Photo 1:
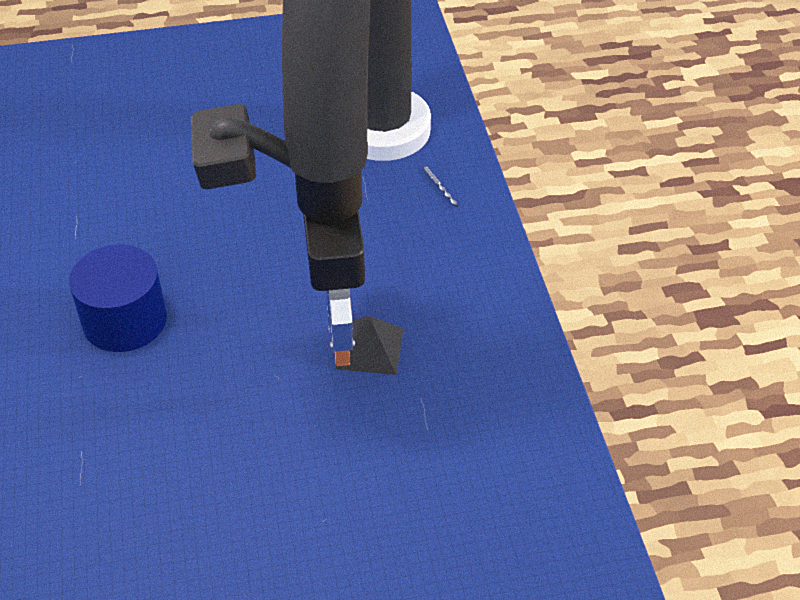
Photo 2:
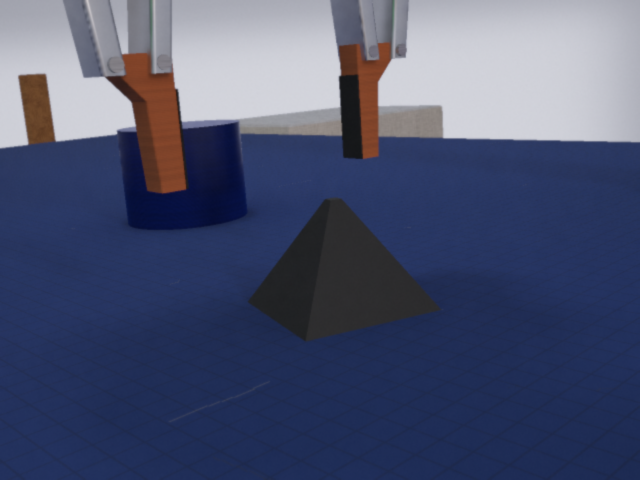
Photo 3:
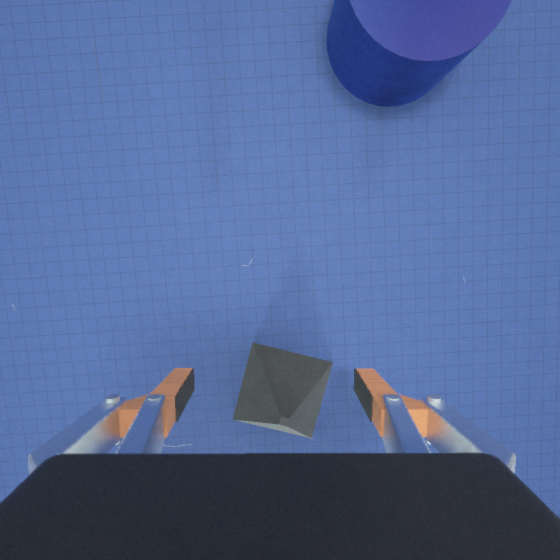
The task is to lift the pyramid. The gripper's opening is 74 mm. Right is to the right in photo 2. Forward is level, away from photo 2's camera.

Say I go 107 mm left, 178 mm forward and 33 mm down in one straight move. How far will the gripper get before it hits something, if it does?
About 136 mm
